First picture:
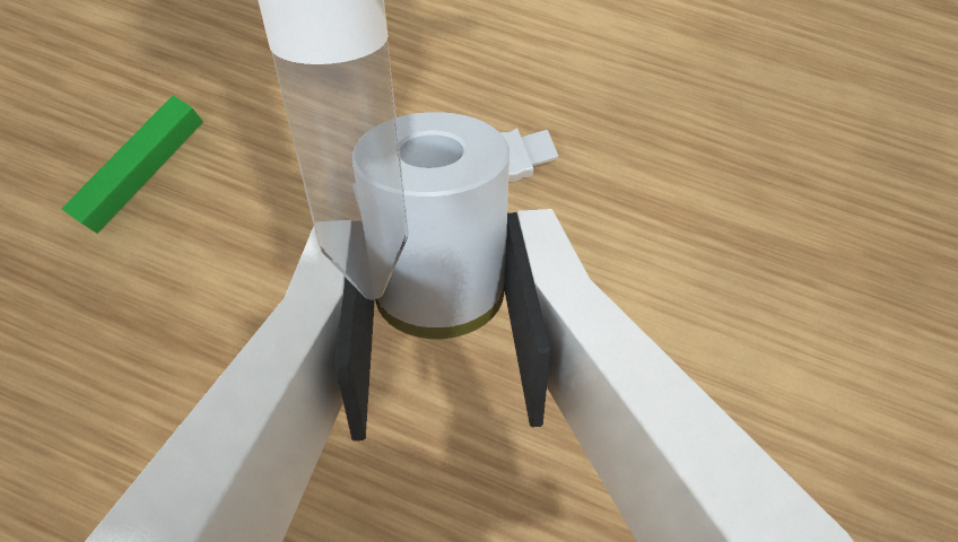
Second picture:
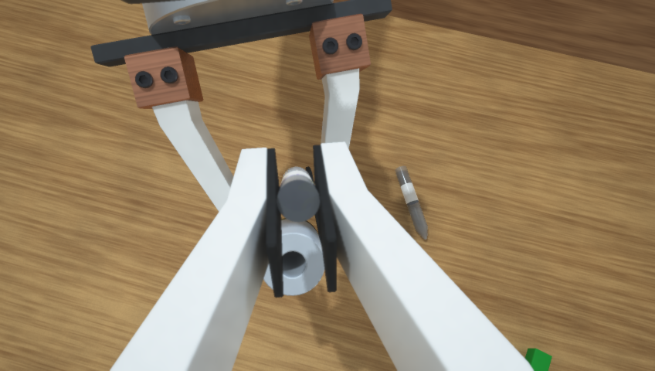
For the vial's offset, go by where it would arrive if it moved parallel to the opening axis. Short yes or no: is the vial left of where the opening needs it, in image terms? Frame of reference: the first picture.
Yes

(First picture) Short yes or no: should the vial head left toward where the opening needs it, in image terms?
No

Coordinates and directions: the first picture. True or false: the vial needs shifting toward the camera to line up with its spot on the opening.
False
